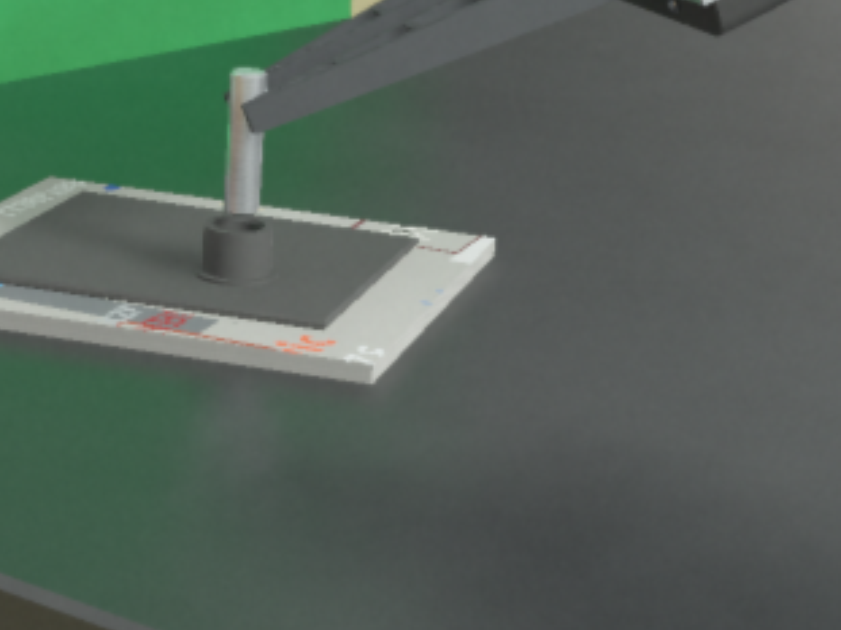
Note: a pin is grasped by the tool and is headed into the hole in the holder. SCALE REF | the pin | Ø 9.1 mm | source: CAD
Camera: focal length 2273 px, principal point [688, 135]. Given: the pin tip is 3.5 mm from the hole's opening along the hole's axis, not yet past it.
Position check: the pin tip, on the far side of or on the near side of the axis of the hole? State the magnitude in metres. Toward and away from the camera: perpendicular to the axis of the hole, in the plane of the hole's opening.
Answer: Unclear from this view: probably between 0.003 m to the near side and 0.008 m to the far side. A closer look or another angle would help.
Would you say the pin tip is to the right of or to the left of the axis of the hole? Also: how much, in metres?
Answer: 0.000 m
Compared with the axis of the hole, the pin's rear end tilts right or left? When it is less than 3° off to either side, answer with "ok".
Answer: ok
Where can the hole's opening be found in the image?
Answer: [238, 224]
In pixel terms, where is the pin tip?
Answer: [241, 211]
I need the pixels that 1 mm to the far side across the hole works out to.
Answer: 1.1
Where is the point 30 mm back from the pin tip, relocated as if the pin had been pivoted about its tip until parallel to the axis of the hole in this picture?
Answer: [246, 99]
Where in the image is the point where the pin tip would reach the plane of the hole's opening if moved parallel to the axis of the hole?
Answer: [240, 224]
